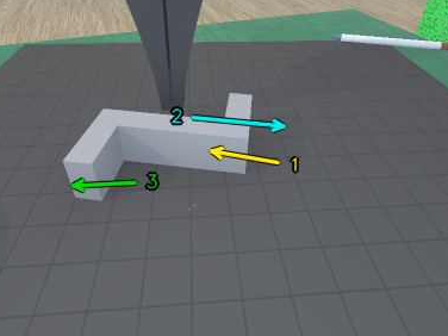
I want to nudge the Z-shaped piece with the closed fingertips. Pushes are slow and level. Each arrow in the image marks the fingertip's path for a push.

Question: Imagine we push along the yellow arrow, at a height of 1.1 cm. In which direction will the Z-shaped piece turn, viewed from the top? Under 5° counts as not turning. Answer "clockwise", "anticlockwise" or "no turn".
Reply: no turn
